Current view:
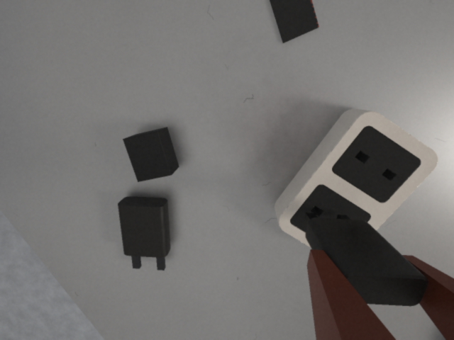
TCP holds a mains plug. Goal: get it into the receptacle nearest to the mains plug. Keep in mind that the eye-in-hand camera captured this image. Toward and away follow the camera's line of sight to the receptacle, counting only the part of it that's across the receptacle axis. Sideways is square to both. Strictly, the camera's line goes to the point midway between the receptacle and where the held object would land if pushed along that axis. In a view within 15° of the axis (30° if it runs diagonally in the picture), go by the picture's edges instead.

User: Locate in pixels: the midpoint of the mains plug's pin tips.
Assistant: (325, 216)
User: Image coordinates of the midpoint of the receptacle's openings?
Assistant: (329, 219)
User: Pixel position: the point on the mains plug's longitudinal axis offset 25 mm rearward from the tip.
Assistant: (341, 237)
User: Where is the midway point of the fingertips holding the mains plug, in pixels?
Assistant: (358, 258)
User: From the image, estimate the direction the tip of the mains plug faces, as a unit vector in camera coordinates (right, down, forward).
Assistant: [-0.01, -0.32, 0.95]
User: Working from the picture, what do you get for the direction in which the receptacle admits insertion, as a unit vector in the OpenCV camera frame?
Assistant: [0.07, -0.29, 0.95]
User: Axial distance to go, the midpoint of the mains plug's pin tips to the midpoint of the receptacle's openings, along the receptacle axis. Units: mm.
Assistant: 5 mm
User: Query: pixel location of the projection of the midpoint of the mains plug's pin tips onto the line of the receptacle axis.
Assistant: (332, 222)
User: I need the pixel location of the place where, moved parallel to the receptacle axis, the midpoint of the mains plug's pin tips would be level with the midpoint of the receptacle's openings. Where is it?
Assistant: (323, 212)
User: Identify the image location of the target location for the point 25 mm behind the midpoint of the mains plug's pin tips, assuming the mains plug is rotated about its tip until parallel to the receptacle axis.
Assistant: (338, 236)
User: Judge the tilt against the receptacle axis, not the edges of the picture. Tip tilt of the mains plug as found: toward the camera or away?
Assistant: As found, the tip is tilted 4° toward the camera.
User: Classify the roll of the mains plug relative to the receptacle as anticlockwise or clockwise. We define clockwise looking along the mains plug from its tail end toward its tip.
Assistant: anticlockwise
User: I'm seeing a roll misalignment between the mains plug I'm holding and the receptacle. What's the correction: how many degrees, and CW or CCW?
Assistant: 27° CW
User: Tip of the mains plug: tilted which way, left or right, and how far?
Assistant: 3° to the left
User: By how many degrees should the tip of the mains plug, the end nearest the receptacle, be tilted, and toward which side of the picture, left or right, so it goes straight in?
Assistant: 3° to the right
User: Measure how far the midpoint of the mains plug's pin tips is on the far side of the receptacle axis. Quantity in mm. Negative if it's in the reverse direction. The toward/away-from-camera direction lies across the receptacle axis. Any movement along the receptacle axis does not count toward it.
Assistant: -7
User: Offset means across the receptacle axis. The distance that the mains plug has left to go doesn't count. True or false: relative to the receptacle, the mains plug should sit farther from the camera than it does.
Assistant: True
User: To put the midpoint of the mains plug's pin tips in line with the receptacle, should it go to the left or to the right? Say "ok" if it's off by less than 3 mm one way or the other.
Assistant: ok
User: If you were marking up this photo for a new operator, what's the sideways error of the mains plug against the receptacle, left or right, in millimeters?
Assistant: Left, 1 mm
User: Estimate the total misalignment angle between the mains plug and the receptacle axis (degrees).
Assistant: 5
